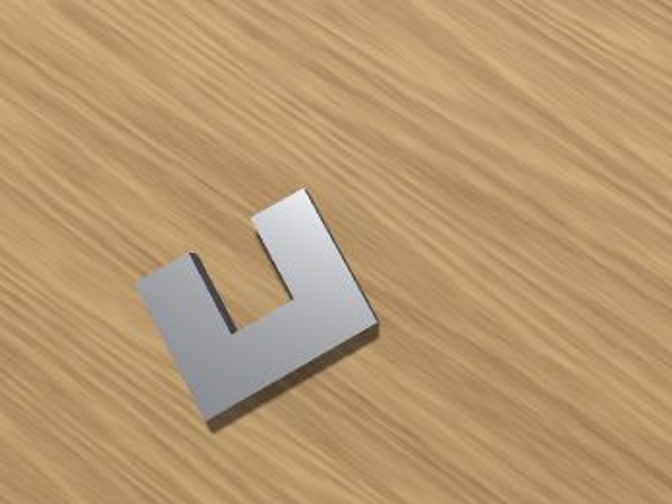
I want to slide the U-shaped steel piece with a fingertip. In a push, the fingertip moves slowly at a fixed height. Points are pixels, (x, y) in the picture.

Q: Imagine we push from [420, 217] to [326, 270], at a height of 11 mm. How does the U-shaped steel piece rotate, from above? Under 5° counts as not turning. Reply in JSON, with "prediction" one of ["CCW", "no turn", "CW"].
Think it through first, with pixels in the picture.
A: In the picture, it goes mostly left.
The center of mass is at [262, 309].
The push's line passes through the center of mass.
Pushing left, through the center of mass, slides it with almost no turn.
Answer: {"prediction": "no turn"}
